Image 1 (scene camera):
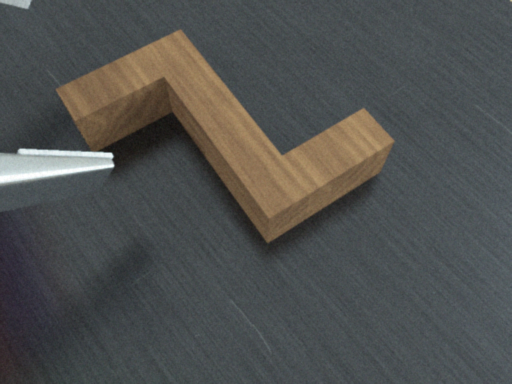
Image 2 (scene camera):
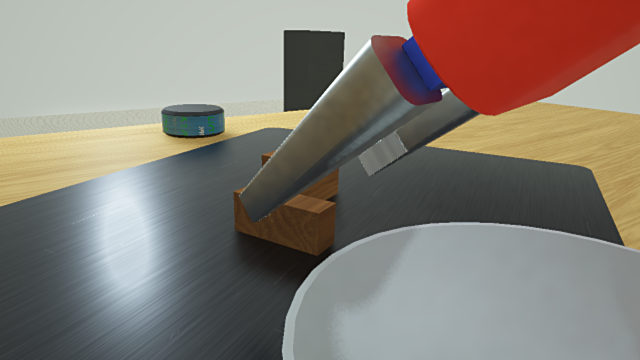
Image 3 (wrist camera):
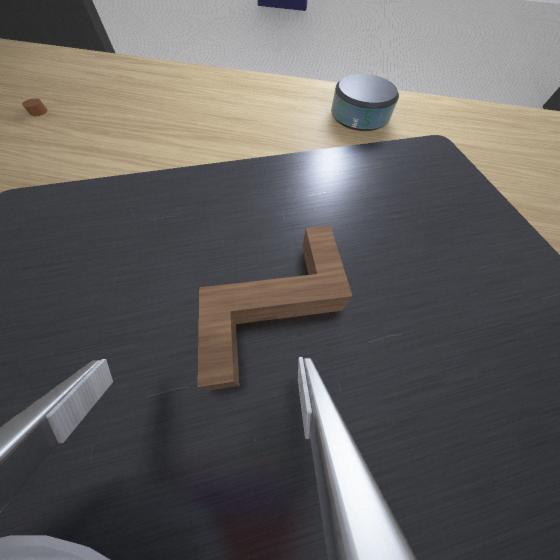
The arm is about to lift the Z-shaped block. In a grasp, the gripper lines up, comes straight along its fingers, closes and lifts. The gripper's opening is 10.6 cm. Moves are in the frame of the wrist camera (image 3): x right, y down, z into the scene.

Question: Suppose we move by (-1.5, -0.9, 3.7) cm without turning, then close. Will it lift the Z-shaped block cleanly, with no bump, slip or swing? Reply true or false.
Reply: true

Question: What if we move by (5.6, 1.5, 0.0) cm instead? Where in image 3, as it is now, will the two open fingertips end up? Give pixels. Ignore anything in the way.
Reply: (209, 396) and (395, 394)

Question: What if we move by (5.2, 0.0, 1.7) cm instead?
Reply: (210, 360) and (376, 358)

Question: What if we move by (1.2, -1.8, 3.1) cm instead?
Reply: (159, 327) and (312, 327)

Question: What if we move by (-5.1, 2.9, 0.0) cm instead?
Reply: (19, 422) and (209, 419)
